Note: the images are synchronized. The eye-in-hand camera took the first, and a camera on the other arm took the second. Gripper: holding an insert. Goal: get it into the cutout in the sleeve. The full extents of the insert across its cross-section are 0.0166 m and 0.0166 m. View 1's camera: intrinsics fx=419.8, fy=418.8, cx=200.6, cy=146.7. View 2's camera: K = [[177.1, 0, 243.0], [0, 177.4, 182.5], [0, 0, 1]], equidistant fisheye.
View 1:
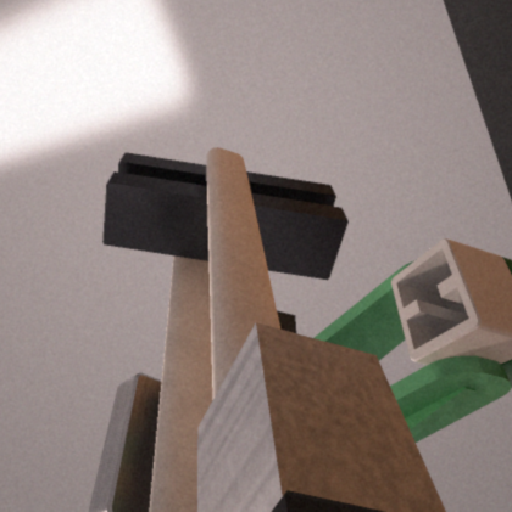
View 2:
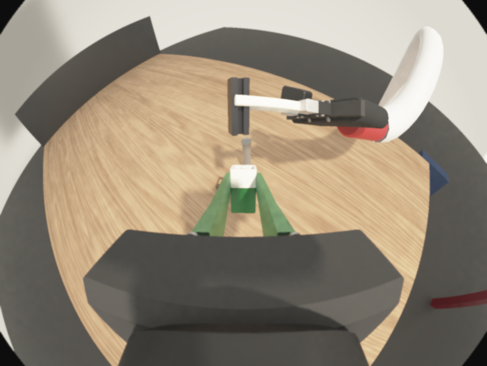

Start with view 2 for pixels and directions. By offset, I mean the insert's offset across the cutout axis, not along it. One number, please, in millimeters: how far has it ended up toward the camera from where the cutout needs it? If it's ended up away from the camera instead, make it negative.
-8 mm
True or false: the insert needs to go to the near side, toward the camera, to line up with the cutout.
True
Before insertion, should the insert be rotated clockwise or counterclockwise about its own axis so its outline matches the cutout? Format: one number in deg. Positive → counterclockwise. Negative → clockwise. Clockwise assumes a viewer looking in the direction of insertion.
-18.7
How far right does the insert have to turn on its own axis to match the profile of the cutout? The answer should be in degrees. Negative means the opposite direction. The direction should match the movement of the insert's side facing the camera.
-18.7
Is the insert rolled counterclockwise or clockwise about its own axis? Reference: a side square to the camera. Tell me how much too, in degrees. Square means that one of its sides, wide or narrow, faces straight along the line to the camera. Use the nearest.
Hard to tell from this view: somewhere between 3.0 degrees clockwise and 25.0 degrees counterclockwise. A closer look or another angle would help.
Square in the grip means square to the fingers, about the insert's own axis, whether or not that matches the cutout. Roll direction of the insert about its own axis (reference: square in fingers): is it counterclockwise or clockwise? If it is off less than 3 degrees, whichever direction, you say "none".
none
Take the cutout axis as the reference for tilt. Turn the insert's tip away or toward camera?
toward
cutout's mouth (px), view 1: (428, 298)
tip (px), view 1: (331, 230)
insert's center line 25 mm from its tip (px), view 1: (229, 214)
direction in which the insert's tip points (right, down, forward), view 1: [0.99, 0.16, 0.00]
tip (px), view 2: (238, 133)
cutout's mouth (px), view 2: (243, 167)
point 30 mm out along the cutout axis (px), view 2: (243, 135)
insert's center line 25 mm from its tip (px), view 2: (238, 108)
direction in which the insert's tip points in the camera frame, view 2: [0.00, 0.88, 0.47]
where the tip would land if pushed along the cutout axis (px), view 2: (238, 165)
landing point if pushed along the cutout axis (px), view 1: (442, 265)
